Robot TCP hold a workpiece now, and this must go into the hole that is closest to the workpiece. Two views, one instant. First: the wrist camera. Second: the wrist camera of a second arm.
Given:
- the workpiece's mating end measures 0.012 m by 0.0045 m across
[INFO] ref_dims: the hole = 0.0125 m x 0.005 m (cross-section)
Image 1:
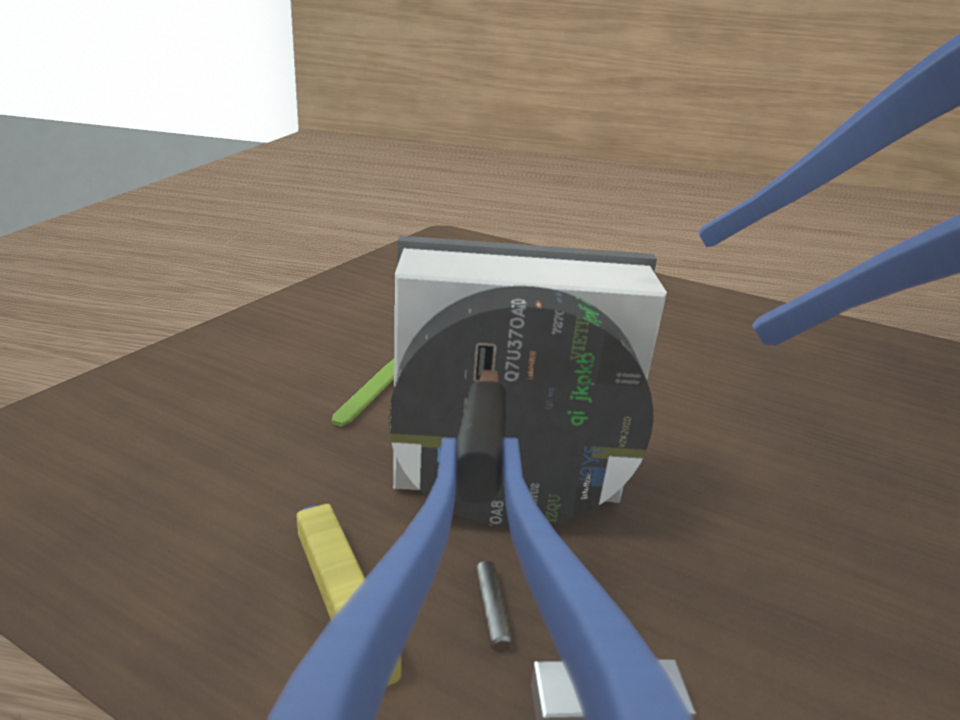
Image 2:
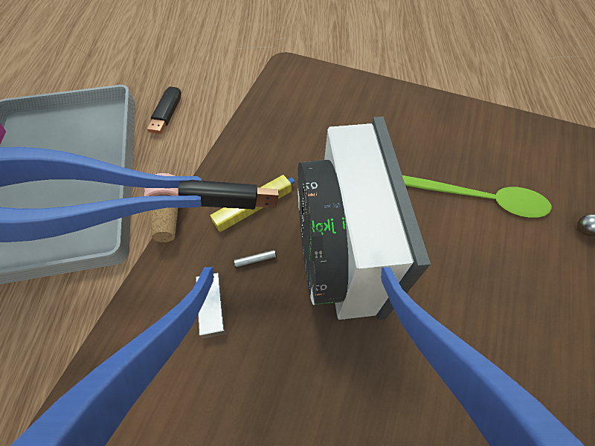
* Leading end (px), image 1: [489, 390]
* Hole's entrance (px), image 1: [484, 363]
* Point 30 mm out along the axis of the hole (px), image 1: [484, 417]
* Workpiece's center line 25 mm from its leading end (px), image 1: [484, 424]
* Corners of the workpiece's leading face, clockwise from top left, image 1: [481, 370], [497, 370], [497, 410], [481, 409]
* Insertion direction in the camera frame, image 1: [0.01, -0.47, 0.88]
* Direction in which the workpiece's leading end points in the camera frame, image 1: [0.06, -0.30, 0.95]
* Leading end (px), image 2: [277, 198]
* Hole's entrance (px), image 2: [303, 193]
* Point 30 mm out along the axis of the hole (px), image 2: [250, 198]
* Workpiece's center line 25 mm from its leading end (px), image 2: [232, 195]
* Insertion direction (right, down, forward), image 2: [0.99, -0.10, 0.06]
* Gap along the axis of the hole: 15.3 mm
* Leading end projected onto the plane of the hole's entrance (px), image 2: [304, 196]
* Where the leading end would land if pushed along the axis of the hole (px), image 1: [489, 364]
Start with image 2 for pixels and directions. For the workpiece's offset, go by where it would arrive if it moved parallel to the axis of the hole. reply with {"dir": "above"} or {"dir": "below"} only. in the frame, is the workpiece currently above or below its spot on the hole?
{"dir": "below"}
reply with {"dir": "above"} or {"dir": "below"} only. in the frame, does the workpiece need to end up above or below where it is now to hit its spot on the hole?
{"dir": "above"}
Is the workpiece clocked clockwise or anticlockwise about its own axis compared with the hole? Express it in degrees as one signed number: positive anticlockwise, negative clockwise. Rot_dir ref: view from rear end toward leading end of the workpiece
4
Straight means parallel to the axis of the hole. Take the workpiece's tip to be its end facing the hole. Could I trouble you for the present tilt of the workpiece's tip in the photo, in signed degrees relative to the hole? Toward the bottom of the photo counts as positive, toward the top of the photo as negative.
+9°
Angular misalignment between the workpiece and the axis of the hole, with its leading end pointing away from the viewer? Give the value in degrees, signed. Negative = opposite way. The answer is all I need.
7
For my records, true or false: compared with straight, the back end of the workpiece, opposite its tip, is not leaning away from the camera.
True
